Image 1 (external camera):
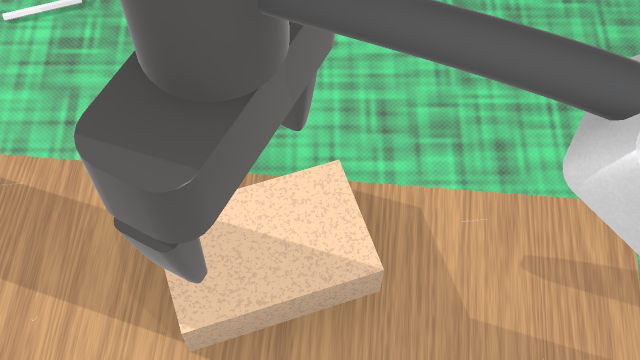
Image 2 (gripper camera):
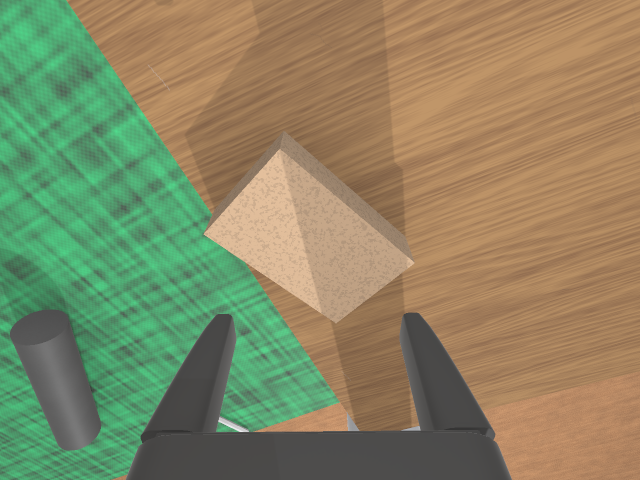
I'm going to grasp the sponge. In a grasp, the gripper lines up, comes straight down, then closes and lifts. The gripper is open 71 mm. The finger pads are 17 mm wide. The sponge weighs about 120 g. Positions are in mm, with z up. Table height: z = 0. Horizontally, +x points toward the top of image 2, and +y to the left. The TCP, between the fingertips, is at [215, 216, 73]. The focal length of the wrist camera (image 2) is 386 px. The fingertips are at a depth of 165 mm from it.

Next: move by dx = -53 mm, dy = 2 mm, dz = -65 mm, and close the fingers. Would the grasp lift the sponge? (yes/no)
no

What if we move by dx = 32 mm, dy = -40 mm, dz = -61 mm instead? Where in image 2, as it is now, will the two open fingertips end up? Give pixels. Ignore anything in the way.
[326, 196] and [463, 195]

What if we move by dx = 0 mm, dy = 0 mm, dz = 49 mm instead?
[207, 441] and [429, 439]

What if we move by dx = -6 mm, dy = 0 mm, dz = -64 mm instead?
[255, 253] and [379, 253]

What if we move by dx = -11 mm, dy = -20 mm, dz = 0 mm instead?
[282, 345] and [442, 344]
